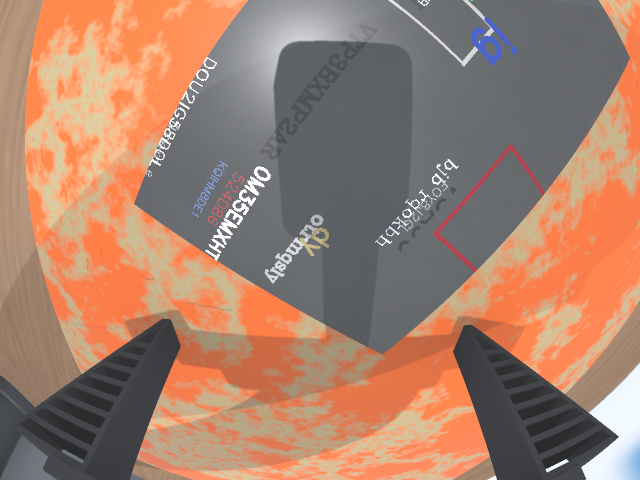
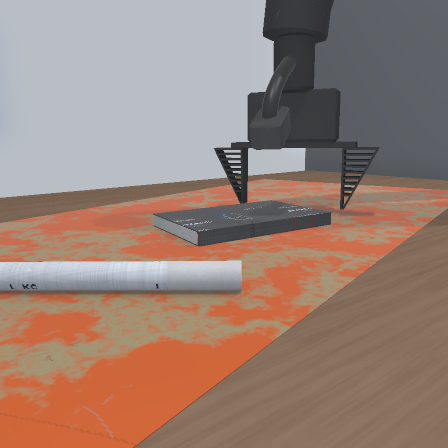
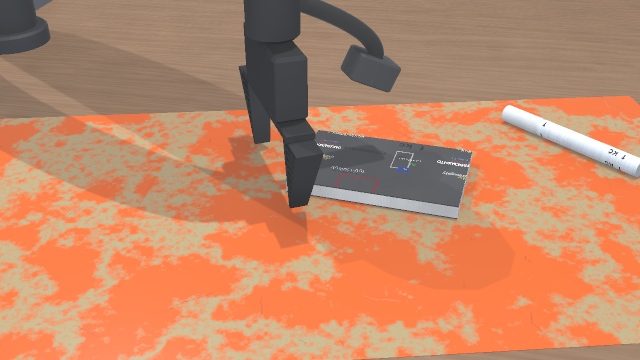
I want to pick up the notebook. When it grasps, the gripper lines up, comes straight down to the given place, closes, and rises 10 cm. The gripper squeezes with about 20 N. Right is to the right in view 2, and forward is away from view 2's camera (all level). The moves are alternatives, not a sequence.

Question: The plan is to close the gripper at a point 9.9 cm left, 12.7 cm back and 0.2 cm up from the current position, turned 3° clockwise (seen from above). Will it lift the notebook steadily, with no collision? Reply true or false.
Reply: false

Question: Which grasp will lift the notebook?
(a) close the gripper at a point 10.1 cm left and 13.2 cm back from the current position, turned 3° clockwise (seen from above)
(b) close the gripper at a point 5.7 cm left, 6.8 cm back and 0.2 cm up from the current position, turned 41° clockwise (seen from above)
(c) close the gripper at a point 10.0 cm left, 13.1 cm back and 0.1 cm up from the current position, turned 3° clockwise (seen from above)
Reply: (b)

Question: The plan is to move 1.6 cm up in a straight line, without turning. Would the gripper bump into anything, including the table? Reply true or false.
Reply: false

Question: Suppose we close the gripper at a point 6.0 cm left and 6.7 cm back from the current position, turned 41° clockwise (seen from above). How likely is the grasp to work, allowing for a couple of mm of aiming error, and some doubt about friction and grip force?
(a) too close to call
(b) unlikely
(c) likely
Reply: c

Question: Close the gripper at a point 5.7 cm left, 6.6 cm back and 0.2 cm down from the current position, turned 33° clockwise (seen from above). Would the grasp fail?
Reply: No

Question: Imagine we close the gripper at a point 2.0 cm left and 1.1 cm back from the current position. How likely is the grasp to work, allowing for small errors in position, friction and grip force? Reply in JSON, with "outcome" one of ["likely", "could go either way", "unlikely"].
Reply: {"outcome": "unlikely"}

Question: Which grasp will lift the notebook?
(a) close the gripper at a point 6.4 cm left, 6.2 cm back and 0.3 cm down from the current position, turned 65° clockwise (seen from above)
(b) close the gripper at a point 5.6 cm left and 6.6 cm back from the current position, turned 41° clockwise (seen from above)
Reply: (b)

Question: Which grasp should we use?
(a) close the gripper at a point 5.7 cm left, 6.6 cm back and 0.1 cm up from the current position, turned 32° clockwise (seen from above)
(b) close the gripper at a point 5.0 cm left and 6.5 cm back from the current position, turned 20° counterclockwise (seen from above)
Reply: (a)

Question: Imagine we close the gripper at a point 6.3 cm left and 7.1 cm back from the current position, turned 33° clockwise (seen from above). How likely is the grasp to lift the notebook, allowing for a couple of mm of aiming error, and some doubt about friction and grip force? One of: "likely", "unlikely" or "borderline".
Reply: likely

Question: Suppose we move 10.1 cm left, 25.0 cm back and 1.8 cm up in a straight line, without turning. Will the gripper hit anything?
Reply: Yes

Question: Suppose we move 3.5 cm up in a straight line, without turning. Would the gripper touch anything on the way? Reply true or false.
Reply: false
